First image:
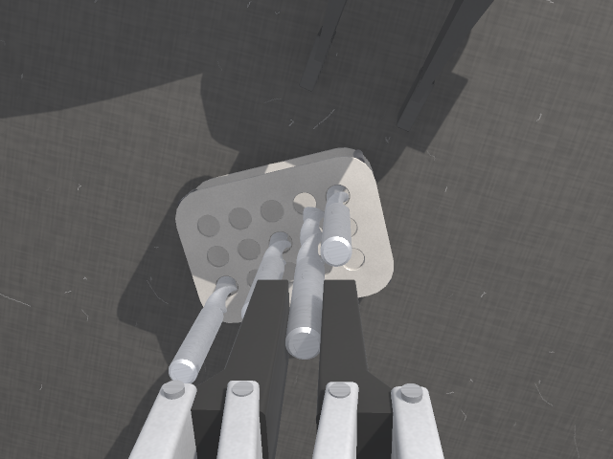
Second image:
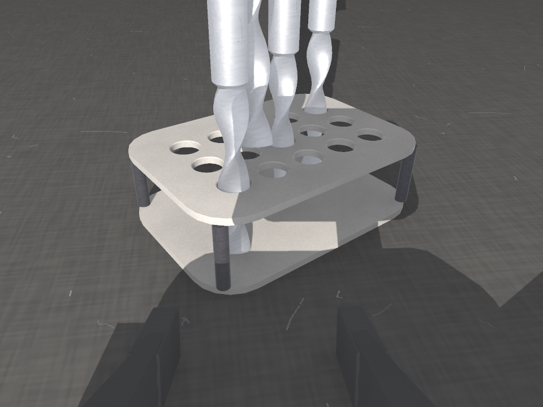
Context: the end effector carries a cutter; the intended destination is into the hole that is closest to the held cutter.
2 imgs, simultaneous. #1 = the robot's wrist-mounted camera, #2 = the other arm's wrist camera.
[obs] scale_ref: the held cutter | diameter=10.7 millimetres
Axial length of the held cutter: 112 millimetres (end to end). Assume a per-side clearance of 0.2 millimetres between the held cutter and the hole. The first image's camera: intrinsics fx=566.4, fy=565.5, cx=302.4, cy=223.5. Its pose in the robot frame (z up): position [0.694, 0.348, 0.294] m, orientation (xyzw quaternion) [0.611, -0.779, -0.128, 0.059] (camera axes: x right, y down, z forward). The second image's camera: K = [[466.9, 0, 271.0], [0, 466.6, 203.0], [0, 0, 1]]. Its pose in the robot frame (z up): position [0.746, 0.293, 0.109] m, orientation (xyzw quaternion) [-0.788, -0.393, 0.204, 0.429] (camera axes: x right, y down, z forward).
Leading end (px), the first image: (314, 212)
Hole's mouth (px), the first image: (304, 204)
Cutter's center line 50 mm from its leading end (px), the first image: (311, 256)
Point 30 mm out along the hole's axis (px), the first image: (300, 220)
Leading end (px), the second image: (257, 144)
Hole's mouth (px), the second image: (273, 169)
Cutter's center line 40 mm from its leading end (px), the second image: (250, 16)
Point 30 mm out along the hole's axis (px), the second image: (274, 84)
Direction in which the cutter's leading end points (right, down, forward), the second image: [0.04, 0.87, 0.49]
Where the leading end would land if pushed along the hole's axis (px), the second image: (257, 170)
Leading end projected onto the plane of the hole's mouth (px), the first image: (315, 207)
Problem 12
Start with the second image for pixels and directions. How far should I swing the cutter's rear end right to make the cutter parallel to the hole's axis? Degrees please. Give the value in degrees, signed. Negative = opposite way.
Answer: 2.9
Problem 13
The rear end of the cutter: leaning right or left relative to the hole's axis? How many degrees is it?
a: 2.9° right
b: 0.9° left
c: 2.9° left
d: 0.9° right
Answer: c
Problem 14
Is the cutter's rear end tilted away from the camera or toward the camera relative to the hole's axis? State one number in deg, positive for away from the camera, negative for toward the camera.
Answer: 4.1
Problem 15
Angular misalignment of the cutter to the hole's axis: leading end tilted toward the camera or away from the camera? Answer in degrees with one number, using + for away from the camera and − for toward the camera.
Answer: -4.1
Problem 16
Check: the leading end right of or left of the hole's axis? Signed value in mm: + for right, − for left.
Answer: -5.5
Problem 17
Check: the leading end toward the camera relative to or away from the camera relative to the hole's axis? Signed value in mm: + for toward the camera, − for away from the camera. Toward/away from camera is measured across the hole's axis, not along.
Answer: 0.7
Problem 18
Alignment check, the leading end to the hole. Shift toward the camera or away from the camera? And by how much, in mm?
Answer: Away, 0.7 mm
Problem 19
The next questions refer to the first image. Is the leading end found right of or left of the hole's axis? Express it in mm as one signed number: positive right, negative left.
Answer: 5.3
